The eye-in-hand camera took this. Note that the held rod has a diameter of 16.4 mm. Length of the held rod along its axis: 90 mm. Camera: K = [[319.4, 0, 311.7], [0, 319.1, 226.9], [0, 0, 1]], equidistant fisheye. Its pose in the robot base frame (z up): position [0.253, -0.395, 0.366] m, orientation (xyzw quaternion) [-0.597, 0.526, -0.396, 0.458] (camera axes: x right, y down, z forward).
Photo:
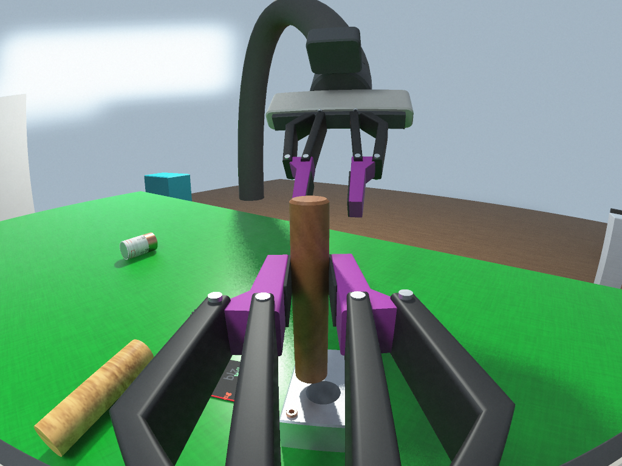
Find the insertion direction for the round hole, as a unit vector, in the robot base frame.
[0.00, 0.00, -1.00]

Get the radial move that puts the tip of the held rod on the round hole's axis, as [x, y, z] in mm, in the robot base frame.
[-6.2, -6.8, 0.0]

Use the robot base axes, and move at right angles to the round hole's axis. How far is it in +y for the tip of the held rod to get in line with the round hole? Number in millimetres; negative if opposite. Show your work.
Move right ≈ 6.0 mm, along [0.12, -0.99, 0.00]
Move away from the camera ≈ -7.0 mm, along [0.99, 0.12, 0.00]
y: 6.0 × -0.99 + -7.0 × 0.12 = -6.8 mm
Final answer: -6.8

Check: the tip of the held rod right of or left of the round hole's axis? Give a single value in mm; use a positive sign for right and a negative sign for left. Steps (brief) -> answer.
Tip at (311, 374), round hole at (323, 392)
Gap along the axis ≈ 6.3 mm
Pushed straight in, it lands at (311, 383)
Its miss has a component of 11.7 px left
Scale that way ≈ 1.94 px/mm
Offset = 11.7 / 1.94 = 6.0 mm
Final answer: -6.0

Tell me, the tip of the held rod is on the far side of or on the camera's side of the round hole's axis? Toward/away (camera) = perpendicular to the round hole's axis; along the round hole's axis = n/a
Far side

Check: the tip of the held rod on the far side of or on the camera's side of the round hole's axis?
Far side

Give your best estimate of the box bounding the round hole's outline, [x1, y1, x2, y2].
[305, 380, 340, 404]

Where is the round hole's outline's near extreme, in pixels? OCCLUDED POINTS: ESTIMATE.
(323, 404)

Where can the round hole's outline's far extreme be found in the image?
(322, 380)

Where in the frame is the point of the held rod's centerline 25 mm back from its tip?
(310, 336)

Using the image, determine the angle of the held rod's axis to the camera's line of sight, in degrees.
48

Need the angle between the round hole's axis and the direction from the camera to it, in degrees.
45

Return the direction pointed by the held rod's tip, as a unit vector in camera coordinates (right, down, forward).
[0.01, 0.96, 0.27]

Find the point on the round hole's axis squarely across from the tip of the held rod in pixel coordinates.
(323, 383)
